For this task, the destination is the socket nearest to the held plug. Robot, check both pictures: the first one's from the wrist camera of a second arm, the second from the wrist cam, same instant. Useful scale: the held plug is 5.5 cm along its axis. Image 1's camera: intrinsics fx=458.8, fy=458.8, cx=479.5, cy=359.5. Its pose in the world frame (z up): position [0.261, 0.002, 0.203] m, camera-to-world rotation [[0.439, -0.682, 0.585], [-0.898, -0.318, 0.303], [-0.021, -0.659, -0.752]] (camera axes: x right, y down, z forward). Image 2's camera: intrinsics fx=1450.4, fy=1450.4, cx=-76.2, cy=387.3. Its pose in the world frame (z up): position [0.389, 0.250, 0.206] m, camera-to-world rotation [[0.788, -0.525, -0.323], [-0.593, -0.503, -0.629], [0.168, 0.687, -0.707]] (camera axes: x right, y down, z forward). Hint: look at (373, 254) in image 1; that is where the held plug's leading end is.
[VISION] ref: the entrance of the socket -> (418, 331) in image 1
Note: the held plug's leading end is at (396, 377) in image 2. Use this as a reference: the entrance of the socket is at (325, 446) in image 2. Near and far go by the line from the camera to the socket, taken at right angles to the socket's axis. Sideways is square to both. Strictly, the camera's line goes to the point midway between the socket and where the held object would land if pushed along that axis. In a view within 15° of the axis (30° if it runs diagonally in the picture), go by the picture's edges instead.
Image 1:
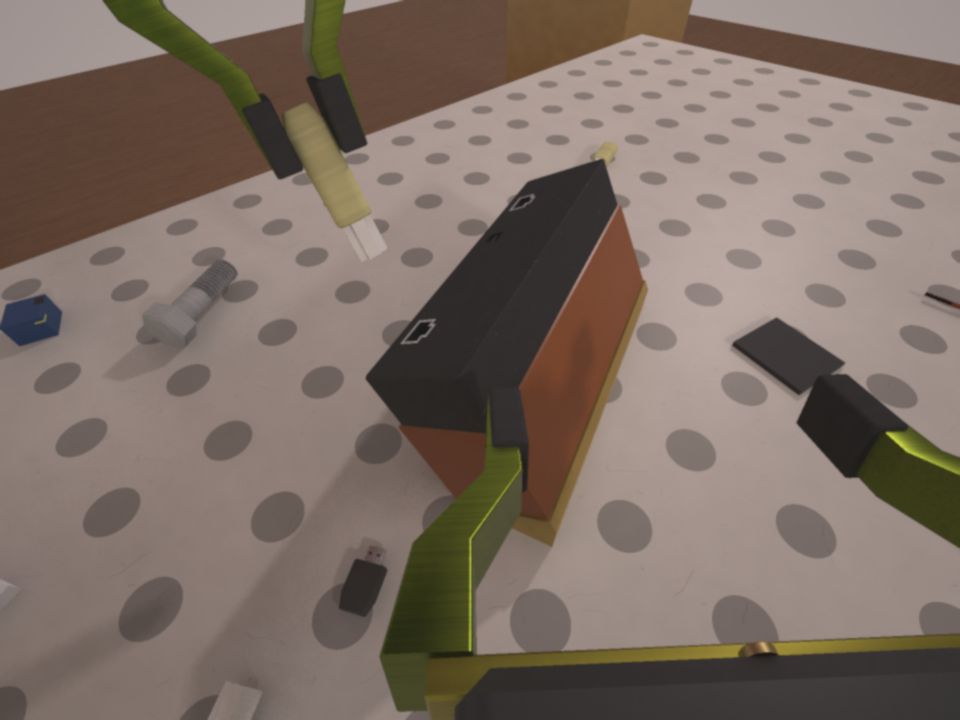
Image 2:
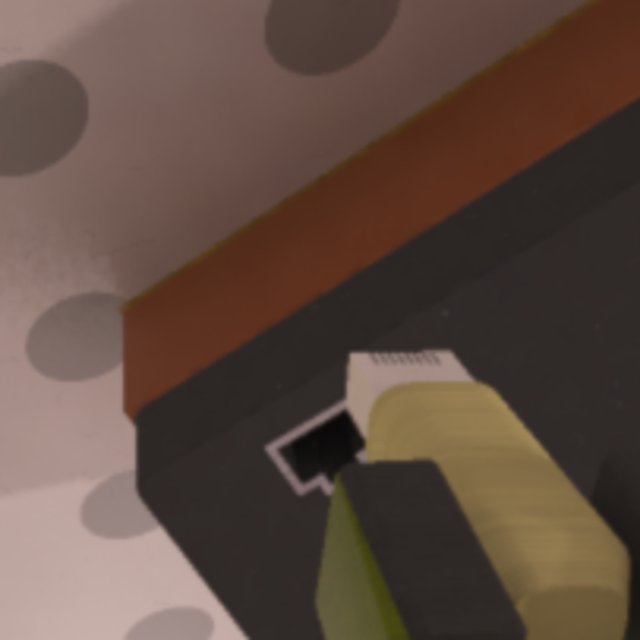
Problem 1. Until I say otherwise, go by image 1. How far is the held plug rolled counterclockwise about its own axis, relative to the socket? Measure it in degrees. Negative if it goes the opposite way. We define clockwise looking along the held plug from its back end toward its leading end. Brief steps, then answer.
Across its leading end, its midline runs from (360, 261) to (386, 247)
Matched to the socket, that would run from (364, 261) to (382, 247)
So it's rolled about 36° clockwise
Final answer: -36
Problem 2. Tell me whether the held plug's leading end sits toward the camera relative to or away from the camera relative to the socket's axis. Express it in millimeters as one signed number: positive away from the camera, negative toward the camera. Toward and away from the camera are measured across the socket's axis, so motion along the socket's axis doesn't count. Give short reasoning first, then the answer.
Image 1: leading end at (373, 254), socket at (418, 331)
Image 2: leading end at (396, 377), socket at (325, 446)
Let g be the gap along the axis, d the offset away from image 1's camera, and s the offset to the right in image 1
s ≈ 1.9 mm
In image 1 it looks 35.4 mm out along the axis: 0.91 g + 0.42 d = 35.4
In image 2 it looks -5.5 mm out along the axis: 0.43 g - 0.84 d + 0.34 s = -5.5
Solving: g = 28.7 mm, d = 22.0 mm
Final answer: 22.0
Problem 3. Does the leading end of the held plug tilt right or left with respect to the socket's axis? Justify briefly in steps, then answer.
Leading end at (373, 254)
50 mm back along its center line: (303, 124)
If it were straight, that would be at (292, 130)
The difference has a component of 11.9 px right
At about 2.92 px/mm, that's 11.9 / 2.92 = 4.1 mm
Its back end leans asin(4.1 / 50) = 5° that way, so its leading end points left
Final answer: left
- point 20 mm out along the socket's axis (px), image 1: (391, 290)
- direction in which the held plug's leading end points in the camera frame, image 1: [0.36, 0.77, 0.52]
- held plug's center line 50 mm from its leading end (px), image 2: (545, 593)
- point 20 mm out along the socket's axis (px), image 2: (345, 509)
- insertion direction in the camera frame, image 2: [0.12, -0.38, 0.92]
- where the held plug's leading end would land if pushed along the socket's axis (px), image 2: (360, 299)
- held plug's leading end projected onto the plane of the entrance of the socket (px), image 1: (410, 310)
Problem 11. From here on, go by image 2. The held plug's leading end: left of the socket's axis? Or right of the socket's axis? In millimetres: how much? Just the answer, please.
right, 11.4 mm
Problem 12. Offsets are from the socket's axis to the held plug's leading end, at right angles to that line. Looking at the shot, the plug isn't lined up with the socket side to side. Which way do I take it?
Left
